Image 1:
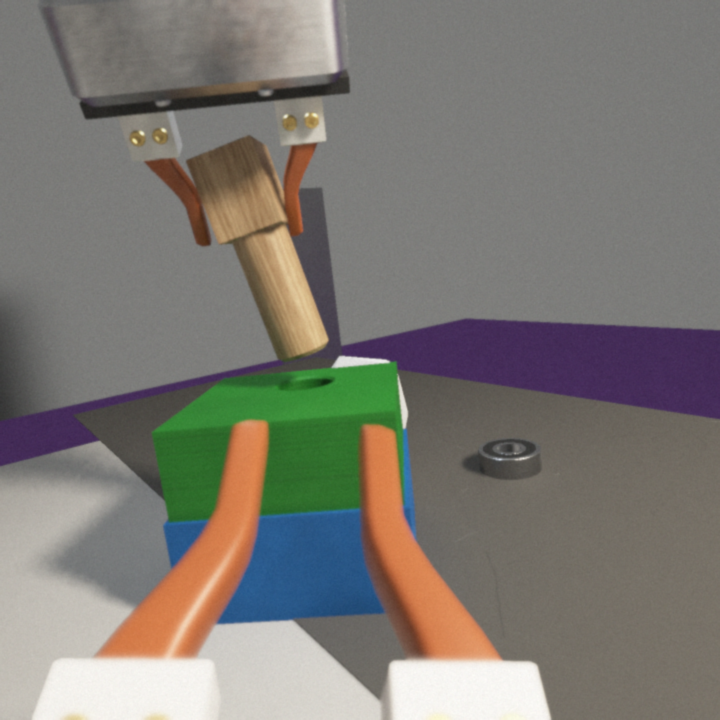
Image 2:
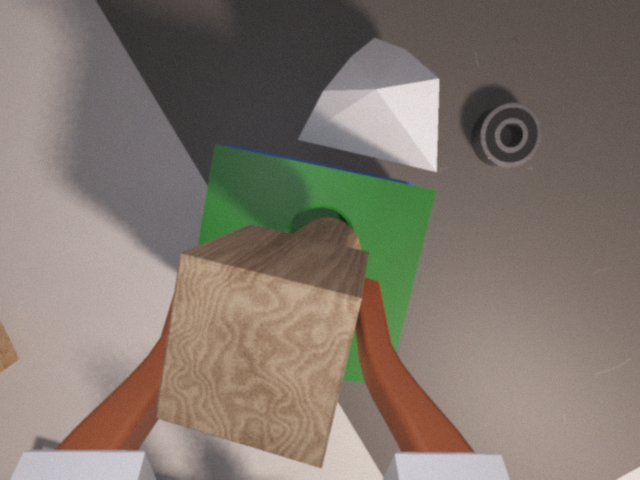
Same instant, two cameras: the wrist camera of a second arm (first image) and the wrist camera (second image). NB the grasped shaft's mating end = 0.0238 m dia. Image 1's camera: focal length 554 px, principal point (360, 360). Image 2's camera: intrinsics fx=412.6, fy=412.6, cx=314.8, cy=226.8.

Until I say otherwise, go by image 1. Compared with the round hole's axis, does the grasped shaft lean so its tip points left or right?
right

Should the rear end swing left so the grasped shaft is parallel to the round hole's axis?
no

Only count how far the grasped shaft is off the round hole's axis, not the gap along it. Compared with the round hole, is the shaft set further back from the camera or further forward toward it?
Further forward
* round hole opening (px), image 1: (305, 382)
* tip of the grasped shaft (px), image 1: (304, 353)
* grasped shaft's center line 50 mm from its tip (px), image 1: (262, 243)
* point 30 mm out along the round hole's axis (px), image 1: (296, 316)
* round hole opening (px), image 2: (320, 239)
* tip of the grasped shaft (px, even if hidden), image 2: (327, 249)
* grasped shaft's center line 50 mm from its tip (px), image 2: (301, 289)
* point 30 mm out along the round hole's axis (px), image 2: (328, 255)
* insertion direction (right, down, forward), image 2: [-0.07, -0.15, 0.99]
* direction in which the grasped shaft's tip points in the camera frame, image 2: [0.16, -0.14, 0.98]
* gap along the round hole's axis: 13.6 mm
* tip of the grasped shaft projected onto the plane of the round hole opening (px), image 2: (324, 242)
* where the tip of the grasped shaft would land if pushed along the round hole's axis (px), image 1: (308, 383)

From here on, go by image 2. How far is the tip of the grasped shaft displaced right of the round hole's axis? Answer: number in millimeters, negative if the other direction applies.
1.5
